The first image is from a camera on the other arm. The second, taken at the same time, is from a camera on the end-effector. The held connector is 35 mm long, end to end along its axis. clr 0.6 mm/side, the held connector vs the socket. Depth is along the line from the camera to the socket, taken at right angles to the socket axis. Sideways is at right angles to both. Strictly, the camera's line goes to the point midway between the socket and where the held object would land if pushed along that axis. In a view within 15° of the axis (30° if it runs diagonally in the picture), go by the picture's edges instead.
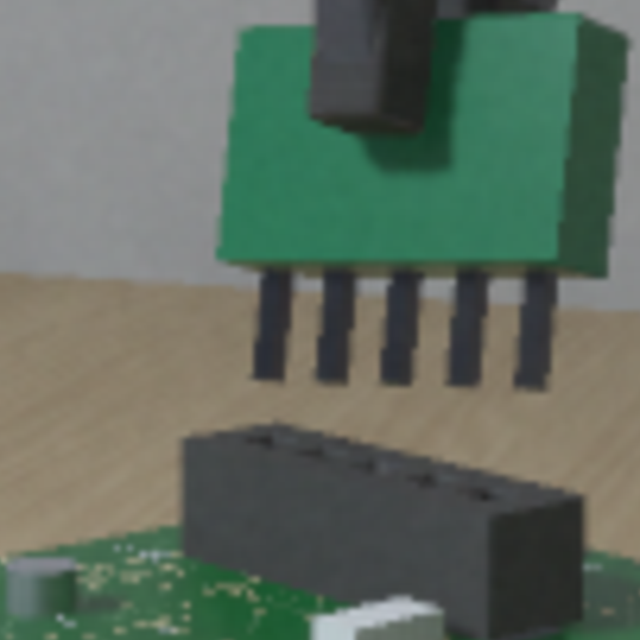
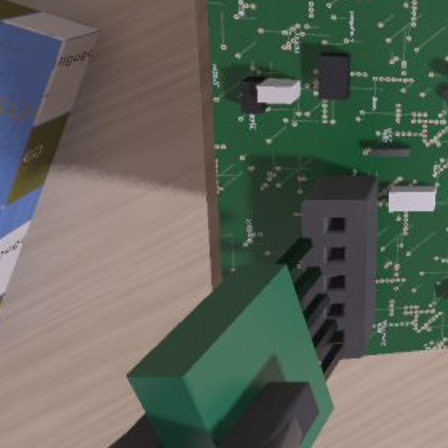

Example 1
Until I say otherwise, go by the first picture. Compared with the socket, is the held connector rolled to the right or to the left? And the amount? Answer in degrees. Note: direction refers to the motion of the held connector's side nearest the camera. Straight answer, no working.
9° right
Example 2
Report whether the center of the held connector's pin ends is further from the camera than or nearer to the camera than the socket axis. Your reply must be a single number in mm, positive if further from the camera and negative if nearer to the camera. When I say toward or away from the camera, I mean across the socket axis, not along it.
-1.9
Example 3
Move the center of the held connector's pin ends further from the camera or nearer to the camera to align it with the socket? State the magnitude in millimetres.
1.9 mm further
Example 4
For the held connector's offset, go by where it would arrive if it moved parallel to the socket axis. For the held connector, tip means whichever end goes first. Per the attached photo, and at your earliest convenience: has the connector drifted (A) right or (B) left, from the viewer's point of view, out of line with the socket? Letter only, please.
A
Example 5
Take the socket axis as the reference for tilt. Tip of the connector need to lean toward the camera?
No
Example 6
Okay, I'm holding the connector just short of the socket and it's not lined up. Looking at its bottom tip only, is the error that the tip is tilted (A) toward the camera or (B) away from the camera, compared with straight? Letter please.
A
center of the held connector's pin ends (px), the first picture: (395, 385)
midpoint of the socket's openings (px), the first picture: (376, 465)
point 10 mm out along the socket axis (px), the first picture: (377, 366)
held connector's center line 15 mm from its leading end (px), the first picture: (410, 234)
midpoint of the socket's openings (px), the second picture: (334, 283)
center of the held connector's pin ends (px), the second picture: (323, 297)
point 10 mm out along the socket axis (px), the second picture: (321, 311)
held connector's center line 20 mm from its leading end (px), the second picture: (262, 378)
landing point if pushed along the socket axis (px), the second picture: (334, 274)
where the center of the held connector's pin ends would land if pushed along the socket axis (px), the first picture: (394, 470)
